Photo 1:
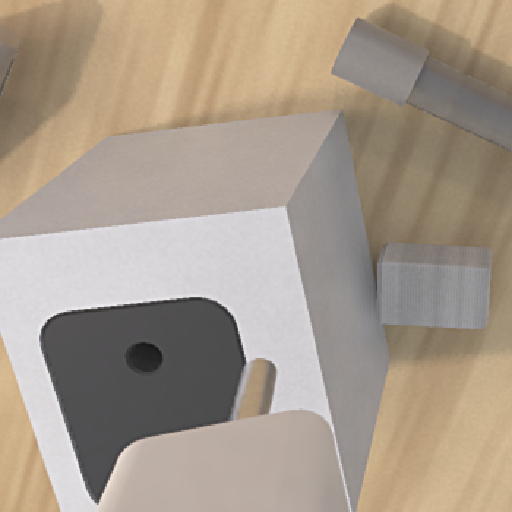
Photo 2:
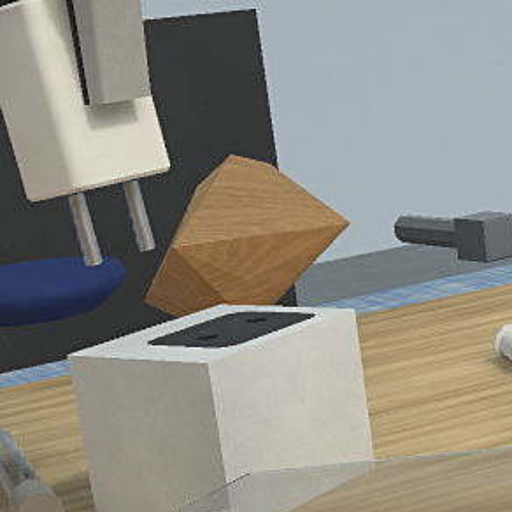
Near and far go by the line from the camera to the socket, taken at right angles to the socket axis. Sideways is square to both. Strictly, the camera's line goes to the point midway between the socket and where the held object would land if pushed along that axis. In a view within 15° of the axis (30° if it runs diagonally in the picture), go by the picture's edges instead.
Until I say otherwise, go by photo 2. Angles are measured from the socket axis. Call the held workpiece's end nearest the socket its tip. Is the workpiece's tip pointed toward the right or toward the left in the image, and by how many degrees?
Toward the right, 6°
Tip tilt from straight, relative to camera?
6° toward the camera.
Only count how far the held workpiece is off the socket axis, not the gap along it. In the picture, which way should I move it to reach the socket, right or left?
right
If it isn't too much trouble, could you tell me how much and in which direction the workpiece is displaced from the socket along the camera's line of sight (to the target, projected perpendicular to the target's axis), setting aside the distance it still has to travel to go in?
12 mm away from the camera
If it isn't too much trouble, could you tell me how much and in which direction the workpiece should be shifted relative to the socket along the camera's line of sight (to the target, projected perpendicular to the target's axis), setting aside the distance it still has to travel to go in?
12 mm toward the camera
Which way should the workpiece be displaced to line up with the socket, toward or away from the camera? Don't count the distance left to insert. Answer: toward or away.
toward
